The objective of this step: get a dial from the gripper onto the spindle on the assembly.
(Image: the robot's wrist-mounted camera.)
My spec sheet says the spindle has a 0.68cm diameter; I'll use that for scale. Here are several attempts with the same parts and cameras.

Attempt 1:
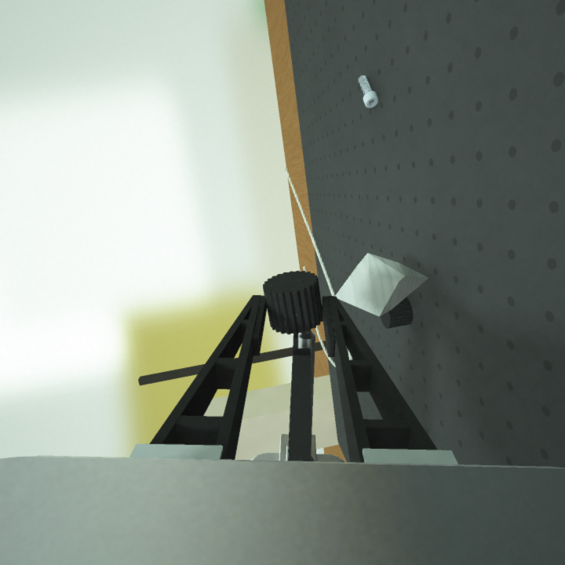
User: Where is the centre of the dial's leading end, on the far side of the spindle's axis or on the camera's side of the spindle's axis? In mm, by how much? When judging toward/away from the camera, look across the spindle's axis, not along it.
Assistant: camera's side, 0.8 mm
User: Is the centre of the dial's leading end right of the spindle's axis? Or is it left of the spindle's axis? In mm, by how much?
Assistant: left, 4.1 mm
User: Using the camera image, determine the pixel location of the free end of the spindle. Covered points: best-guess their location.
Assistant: [306, 331]

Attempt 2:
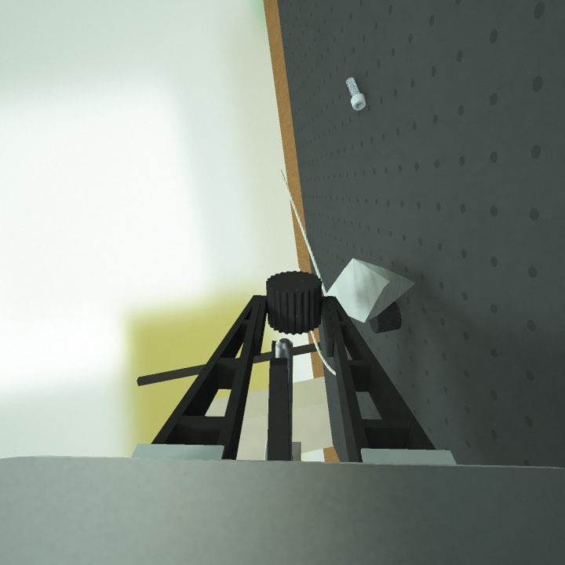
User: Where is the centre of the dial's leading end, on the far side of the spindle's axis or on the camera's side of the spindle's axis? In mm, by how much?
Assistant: far side, 3.5 mm
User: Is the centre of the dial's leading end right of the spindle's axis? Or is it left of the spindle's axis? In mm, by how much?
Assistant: right, 3.8 mm
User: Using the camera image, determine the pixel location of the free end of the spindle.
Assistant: [284, 340]

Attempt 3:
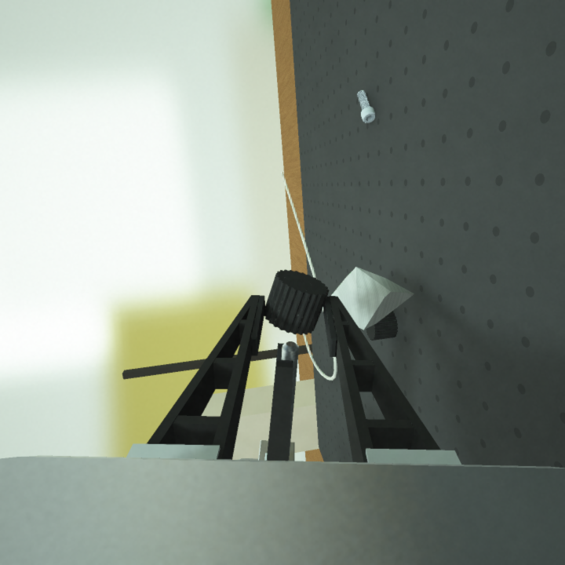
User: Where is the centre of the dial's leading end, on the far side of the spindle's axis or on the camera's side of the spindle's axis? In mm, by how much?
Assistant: camera's side, 1.6 mm
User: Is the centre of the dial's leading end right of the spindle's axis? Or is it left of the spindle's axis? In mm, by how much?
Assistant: left, 1.5 mm
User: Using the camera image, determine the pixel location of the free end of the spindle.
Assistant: [290, 343]

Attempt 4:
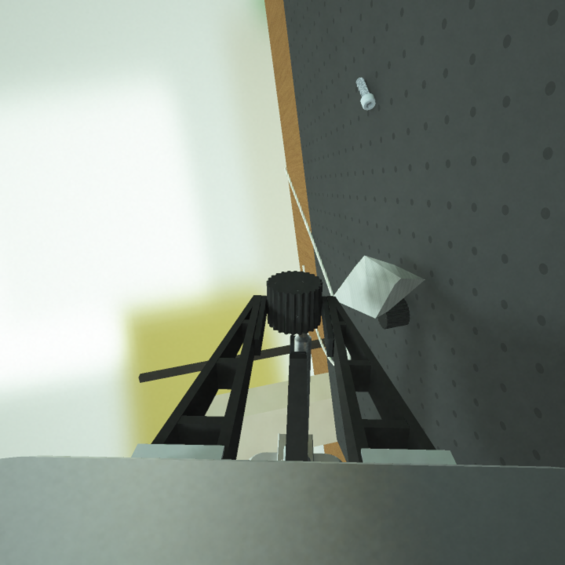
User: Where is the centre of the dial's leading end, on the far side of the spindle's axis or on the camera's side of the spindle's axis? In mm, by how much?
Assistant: camera's side, 2.3 mm
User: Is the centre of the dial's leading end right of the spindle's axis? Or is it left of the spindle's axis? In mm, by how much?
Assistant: left, 3.8 mm
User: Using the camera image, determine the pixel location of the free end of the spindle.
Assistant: [303, 335]

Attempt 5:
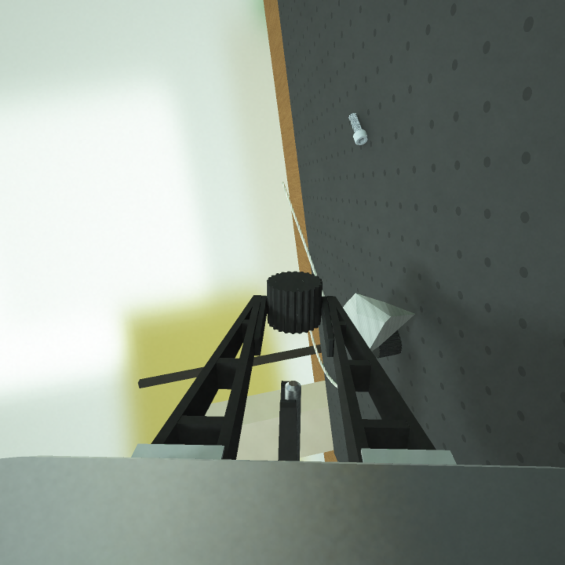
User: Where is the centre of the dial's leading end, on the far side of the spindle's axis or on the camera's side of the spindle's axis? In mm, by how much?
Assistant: 0.0 mm
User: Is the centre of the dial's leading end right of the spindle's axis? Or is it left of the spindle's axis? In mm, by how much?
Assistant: 0.0 mm
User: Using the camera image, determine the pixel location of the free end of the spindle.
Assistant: [293, 383]

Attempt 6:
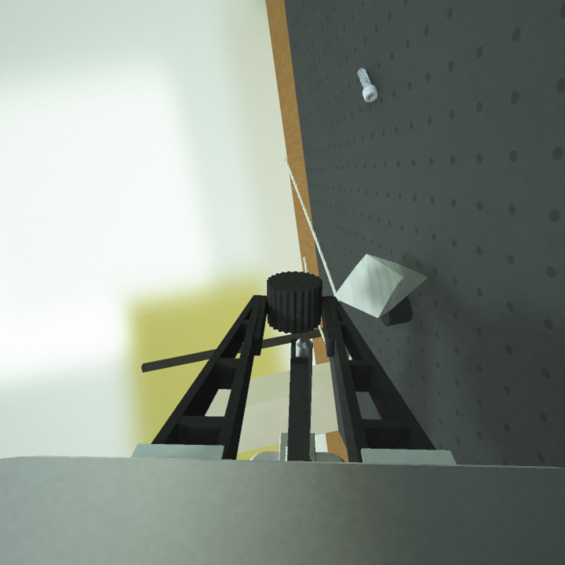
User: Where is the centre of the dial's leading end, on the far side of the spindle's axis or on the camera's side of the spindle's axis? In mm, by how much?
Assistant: far side, 0.9 mm
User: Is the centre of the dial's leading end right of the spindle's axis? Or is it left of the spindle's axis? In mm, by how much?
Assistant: left, 4.2 mm
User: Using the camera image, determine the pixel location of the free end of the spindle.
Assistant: [304, 339]
